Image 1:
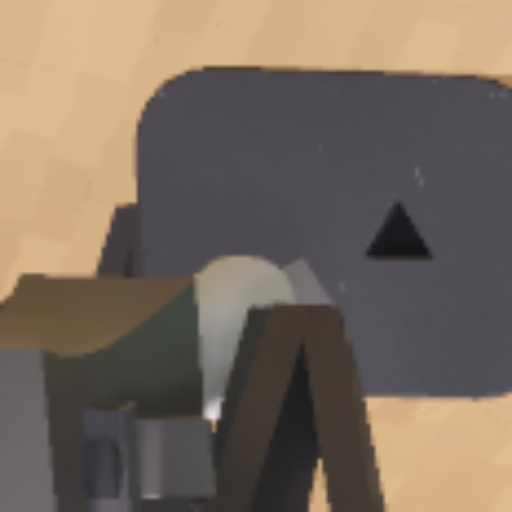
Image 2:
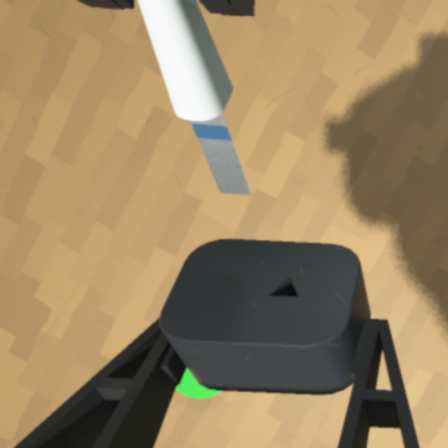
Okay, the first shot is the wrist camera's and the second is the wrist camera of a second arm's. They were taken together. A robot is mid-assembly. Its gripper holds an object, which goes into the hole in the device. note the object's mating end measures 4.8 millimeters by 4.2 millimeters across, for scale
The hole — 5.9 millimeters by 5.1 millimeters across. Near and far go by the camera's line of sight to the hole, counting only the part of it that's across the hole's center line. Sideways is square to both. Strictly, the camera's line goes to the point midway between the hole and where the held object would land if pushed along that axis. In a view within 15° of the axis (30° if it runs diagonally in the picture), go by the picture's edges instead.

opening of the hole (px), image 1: [398, 237]
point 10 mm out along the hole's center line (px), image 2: [271, 250]
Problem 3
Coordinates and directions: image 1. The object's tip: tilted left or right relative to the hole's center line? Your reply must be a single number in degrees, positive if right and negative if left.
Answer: -2
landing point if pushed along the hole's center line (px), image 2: [280, 297]
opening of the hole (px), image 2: [285, 289]
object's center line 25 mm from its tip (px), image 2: [175, 21]
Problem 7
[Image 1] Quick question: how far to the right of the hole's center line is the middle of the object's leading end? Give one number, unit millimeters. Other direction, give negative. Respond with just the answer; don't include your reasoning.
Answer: -0.5
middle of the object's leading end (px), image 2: [238, 188]
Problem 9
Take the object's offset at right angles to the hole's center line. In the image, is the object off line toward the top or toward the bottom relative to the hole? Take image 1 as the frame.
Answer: Toward the bottom
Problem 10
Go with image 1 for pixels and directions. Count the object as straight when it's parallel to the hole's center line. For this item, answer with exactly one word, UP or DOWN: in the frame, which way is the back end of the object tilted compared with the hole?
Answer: DOWN
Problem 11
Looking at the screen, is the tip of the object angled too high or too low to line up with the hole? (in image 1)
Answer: Too high
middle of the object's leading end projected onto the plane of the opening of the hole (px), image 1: [393, 264]
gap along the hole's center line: 25.2 mm
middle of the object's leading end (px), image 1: [306, 295]
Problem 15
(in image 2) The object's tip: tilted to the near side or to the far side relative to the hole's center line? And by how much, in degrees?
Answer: far side, 3°
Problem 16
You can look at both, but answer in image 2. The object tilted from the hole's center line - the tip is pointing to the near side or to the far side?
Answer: far side
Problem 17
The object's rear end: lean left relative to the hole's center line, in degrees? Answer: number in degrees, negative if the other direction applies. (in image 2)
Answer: 0
